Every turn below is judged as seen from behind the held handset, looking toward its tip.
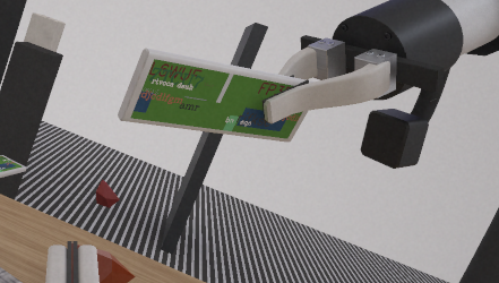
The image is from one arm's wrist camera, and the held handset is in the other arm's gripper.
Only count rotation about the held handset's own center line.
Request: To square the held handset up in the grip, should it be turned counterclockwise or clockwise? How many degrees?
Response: 12° clockwise
